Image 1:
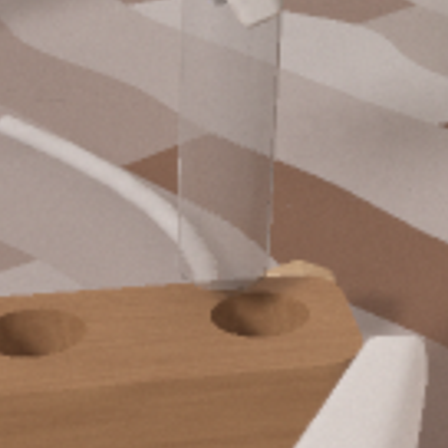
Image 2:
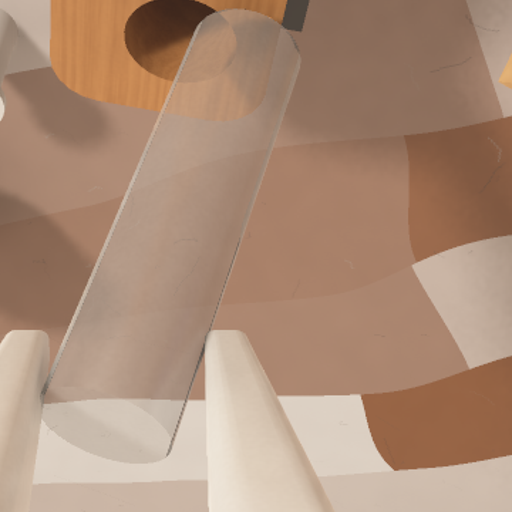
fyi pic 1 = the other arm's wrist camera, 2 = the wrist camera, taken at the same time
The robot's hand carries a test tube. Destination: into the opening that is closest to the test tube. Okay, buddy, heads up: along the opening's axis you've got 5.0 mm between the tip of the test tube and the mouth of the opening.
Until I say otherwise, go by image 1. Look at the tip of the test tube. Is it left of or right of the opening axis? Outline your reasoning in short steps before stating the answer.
Tip at (222, 268), opening at (260, 314)
Gap along the axis ≈ 5.0 mm
Pushed straight in, it lands at (223, 290)
Its miss has a component of 37.0 px left
Scale that way ≈ 5.12 px/mm
Offset = 37.0 / 5.12 = 7.2 mm
Answer: Left
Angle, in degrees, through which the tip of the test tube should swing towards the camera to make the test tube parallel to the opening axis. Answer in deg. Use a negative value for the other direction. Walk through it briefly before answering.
If it were straight, the test tube would be seen about 64° from end-on
It's seen about 55° from end-on
Its tail end leans 64 - 55 = 9° closer to the camera, so its tip points farther from the camera
Answer: 9
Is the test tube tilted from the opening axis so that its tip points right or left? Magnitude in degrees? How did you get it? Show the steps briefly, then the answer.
Tip at (222, 268)
50 mm back along its center line: (230, 46)
If it were straight, that would be at (220, 31)
The difference has a component of 10.4 px right
At about 5.49 px/mm, that's 10.4 / 5.49 = 1.9 mm
Its tail end leans asin(1.9 / 50) = 2° that way, so its tip points left
Answer: 2° left
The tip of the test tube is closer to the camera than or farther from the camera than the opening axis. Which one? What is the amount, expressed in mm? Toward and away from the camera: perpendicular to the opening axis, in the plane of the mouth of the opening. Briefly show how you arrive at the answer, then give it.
Image 1: tip at (222, 268), opening at (260, 314)
Image 2: tip at (247, 48), opening at (180, 41)
Let g be the gap along the axis, d the offset away from image 1's camera, and s the offset to the right in image 1
s ≈ -7.2 mm
In image 1 it looks 9.2 mm out along the axis: 0.88 g + 0.47 d + 0.01 s = 9.2
In image 2 it looks 10.9 mm across the axis (right is positive): 1.0 d - 0.08 s = 10.9
Solving: g = 5.0 mm, d = 10.3 mm
Answer: 10.3 mm farther
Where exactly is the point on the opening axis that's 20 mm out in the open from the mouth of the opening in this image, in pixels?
(260, 222)
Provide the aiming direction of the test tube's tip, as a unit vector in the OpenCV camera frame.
[-0.15, 0.84, 0.52]
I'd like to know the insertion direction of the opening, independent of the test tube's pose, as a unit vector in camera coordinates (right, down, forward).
[-0.09, 0.91, 0.41]
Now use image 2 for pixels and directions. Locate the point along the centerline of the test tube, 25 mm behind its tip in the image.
(205, 159)
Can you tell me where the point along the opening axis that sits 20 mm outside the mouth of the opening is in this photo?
(162, 127)
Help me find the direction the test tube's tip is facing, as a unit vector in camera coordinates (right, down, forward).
[0.29, -0.76, 0.58]
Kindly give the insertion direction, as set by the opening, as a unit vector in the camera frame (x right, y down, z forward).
[0.14, -0.79, 0.60]
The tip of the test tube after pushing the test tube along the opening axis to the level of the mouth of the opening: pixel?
(251, 27)
